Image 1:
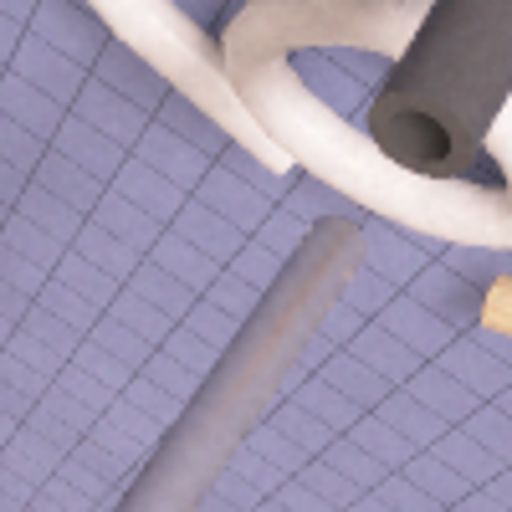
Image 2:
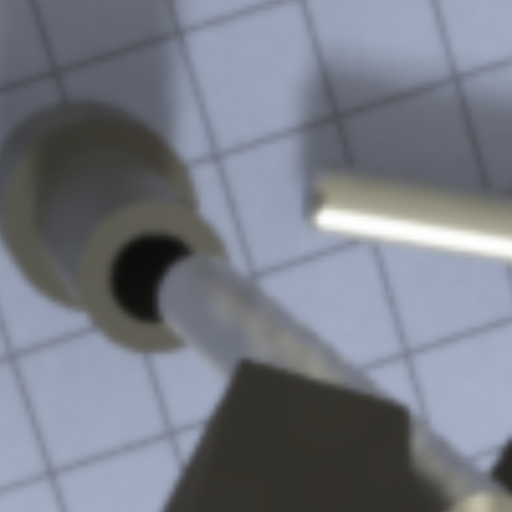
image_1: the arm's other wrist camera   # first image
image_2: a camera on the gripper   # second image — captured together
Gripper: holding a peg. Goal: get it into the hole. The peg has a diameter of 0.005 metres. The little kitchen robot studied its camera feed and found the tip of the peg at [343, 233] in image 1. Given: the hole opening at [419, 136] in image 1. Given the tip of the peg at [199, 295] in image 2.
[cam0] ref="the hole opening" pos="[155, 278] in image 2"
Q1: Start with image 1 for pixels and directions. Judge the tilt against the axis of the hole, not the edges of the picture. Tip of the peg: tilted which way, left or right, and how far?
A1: 3° to the right

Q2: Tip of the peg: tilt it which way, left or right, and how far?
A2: 3° to the left

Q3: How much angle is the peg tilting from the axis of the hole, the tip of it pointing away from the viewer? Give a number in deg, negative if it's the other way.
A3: 3

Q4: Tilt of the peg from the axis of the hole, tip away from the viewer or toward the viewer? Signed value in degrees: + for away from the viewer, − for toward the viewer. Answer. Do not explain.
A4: 3

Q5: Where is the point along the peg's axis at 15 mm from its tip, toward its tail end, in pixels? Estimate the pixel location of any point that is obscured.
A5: [251, 368]

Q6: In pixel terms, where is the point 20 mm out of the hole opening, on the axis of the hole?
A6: [307, 322]

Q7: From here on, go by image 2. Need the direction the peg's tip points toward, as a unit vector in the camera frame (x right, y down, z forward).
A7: [-0.28, -0.25, 0.93]

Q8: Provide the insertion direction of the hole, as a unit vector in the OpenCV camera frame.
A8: [-0.22, -0.23, 0.95]

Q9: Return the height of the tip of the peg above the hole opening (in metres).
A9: 0.0112

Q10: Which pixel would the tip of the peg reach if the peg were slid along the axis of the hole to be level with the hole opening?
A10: [170, 264]

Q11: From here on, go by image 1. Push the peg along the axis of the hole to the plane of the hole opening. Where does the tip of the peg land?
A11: [405, 131]

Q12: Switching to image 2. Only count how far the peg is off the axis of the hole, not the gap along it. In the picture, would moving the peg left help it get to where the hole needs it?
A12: Yes

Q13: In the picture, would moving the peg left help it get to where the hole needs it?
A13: Yes
